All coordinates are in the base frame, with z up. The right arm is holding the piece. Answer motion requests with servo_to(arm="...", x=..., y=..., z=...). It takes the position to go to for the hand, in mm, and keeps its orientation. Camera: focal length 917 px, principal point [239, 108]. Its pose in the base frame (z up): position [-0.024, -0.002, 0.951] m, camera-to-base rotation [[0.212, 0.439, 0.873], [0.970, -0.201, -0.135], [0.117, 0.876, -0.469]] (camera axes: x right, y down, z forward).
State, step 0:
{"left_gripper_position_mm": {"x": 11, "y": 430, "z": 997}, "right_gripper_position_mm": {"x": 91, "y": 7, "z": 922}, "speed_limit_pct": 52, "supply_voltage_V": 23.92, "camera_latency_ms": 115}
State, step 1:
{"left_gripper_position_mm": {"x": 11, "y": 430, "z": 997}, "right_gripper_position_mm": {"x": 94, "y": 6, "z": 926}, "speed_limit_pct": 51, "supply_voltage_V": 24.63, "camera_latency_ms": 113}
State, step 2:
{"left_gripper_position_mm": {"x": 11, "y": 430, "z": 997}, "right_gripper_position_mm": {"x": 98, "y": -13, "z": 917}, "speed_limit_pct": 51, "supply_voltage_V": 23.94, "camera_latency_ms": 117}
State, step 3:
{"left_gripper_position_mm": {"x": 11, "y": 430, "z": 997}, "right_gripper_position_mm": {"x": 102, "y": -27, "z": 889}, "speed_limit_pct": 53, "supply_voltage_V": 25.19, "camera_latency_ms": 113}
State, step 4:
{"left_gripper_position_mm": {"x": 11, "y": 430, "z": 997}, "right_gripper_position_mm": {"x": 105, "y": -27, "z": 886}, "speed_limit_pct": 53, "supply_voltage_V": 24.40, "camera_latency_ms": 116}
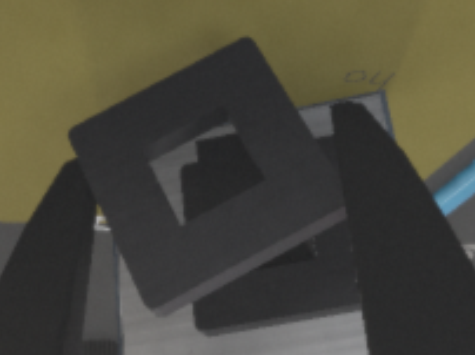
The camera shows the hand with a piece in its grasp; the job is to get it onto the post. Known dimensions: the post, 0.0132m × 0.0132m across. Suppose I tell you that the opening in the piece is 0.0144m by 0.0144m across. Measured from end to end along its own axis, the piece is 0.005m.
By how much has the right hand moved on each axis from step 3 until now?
{"x": 3, "y": 0, "z": -3}
